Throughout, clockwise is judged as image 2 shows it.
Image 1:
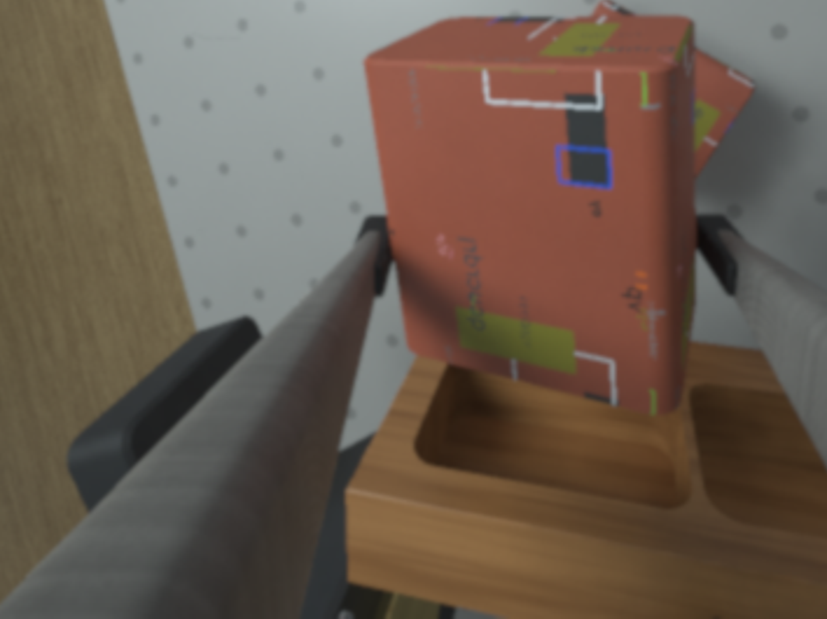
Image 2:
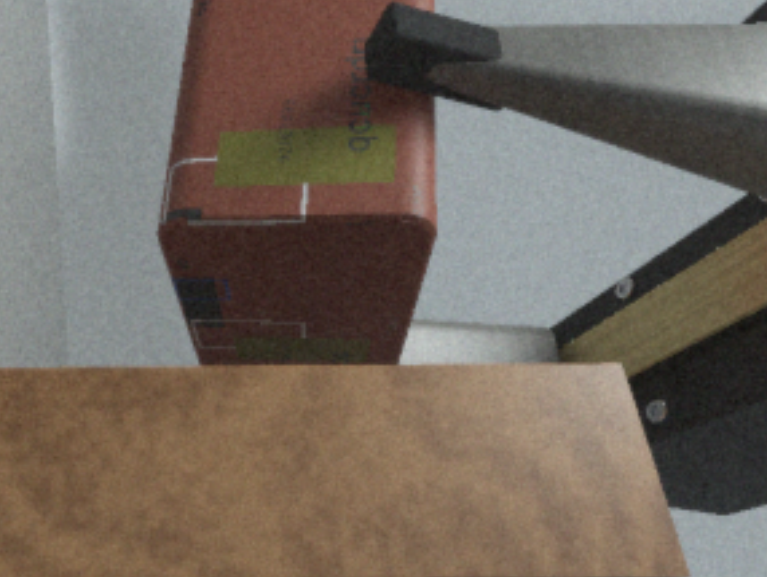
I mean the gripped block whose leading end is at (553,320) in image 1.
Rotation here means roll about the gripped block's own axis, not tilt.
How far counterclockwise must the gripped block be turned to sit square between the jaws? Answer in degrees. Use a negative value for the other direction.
-24
